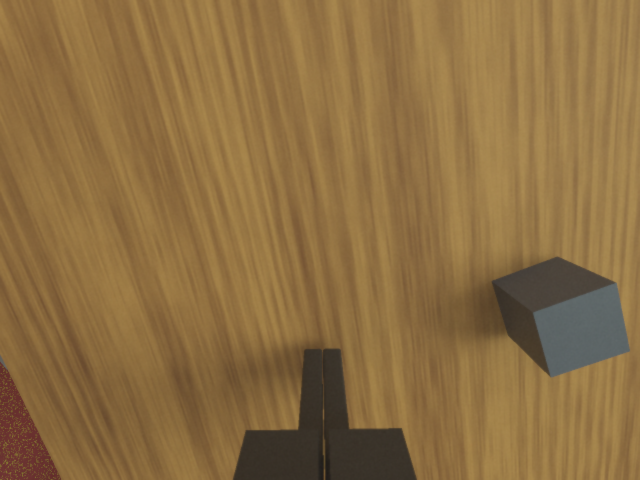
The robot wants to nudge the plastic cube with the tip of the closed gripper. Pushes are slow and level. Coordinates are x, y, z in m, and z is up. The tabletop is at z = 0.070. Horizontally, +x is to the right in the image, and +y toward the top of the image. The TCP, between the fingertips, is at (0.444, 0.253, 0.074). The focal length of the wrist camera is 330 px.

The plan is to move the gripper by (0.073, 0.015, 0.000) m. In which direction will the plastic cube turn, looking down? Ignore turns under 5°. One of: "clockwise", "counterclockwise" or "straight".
counterclockwise
